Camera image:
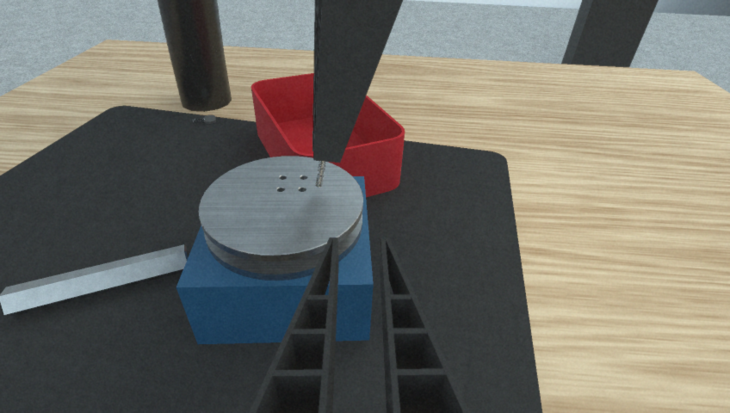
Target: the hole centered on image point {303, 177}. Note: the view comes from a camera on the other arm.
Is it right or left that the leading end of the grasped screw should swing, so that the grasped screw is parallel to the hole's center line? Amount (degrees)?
right, 9.7°
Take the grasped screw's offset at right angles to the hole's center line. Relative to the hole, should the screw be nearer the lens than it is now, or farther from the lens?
Farther
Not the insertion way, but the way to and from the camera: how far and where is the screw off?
15.9 mm too close to the camera
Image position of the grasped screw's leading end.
(318, 185)
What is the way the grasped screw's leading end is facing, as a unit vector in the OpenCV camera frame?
[-0.20, 0.79, 0.58]
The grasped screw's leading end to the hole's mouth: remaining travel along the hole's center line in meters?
0.0043 m
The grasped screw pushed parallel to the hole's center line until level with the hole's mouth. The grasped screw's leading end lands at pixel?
(319, 191)
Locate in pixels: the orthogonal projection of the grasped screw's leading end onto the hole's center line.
(303, 171)
